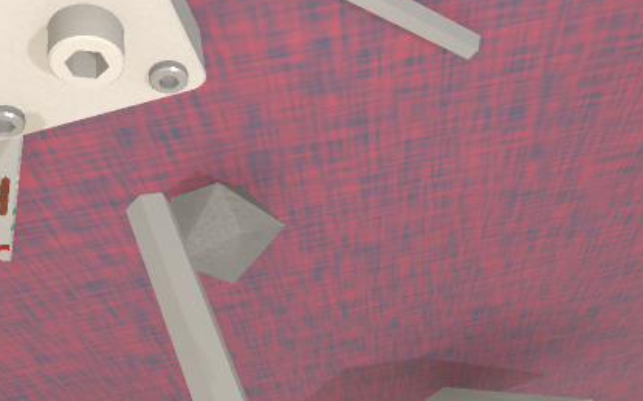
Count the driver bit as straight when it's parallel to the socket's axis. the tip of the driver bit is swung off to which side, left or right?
left
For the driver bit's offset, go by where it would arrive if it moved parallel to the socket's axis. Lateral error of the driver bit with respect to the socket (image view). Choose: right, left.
Right
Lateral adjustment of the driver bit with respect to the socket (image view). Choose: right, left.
Left
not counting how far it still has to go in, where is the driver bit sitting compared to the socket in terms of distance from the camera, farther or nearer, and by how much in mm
nearer, 2.7 mm
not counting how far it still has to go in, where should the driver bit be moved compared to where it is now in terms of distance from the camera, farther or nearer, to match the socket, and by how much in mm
farther, 2.7 mm
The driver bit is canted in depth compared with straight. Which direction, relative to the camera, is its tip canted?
Away from the camera
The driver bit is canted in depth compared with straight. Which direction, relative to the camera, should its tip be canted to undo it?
Toward the camera
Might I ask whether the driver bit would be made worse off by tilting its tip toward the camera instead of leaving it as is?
No
